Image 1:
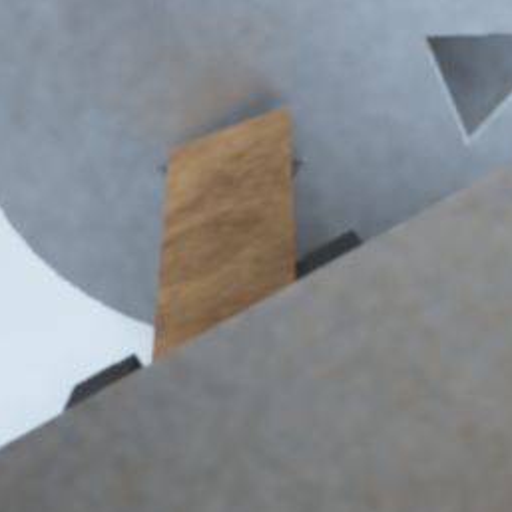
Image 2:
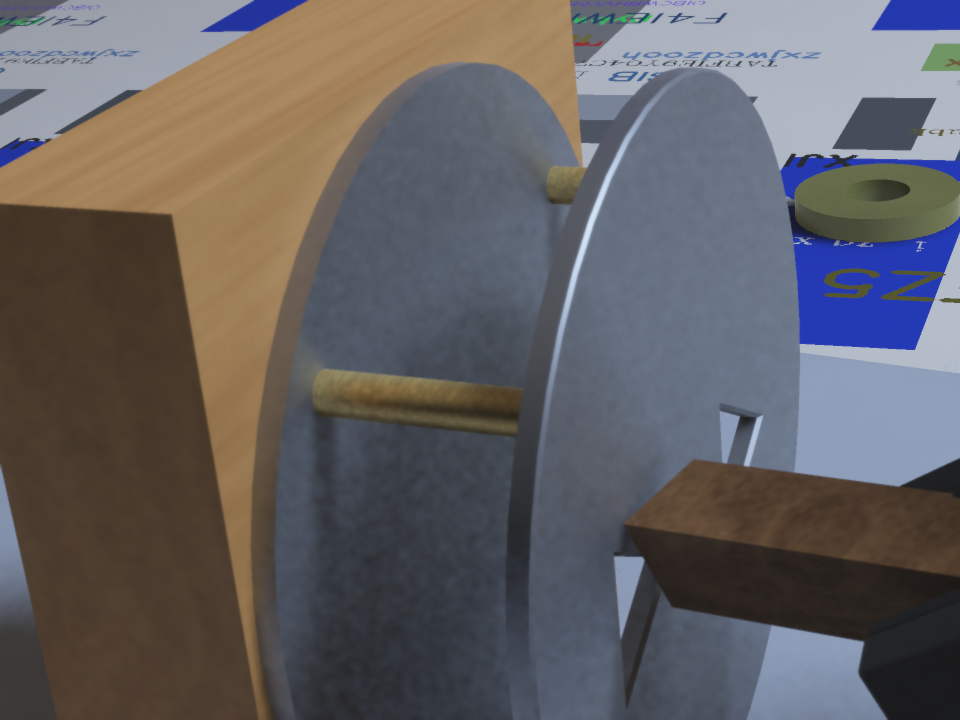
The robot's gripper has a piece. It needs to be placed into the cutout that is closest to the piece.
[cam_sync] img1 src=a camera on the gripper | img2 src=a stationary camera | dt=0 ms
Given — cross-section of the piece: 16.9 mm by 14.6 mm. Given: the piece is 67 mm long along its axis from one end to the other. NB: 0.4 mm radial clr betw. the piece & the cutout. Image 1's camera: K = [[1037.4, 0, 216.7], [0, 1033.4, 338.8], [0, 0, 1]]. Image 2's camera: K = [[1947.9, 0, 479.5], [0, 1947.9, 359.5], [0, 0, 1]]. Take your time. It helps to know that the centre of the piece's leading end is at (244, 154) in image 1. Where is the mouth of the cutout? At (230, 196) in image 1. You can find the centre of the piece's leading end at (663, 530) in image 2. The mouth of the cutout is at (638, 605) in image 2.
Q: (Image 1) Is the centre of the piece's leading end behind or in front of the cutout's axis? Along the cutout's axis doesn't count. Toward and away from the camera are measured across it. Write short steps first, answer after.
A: Image 1: tip at (244, 154), cutout at (230, 196)
Image 2: tip at (663, 530), cutout at (638, 605)
Let g be the gap along the axis, d the offset away from image 1's camera, and s the offset to the right in image 1
s ≈ 3.0 mm
In image 1 it looks -5.0 mm out along the axis: 0.67 g + 0.74 d - 0.01 s = -5.0
In image 2 it looks 1.7 mm out along the axis: 0.95 g + 0.09 d + 0.3 s = 1.7
Solving: g = 1.6 mm, d = -8.2 mm
So: In front

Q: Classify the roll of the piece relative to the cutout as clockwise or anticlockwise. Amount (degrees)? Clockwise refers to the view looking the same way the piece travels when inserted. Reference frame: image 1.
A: 28 deg anticlockwise

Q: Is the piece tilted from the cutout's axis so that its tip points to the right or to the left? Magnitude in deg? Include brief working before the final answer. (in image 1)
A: Tip at (244, 154)
20 mm back along its center line: (242, 265)
If it were straight, that would be at (268, 262)
The difference has a component of 25.6 px to the left
At about 8.52 px/mm, that's 25.6 / 8.52 = 3.0 mm
Its rear end leans asin(3.0 / 20) = 9° that way, so its tip points to the right
So: 9 deg right
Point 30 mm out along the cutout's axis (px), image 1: (264, 364)
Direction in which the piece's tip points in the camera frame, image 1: [0.03, -0.77, 0.64]
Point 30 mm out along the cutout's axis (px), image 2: (909, 644)
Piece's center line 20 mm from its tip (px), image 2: (832, 556)
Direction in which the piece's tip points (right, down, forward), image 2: [-0.84, -0.09, 0.54]
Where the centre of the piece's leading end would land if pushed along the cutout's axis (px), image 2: (650, 528)
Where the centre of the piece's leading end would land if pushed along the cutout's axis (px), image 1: (242, 146)
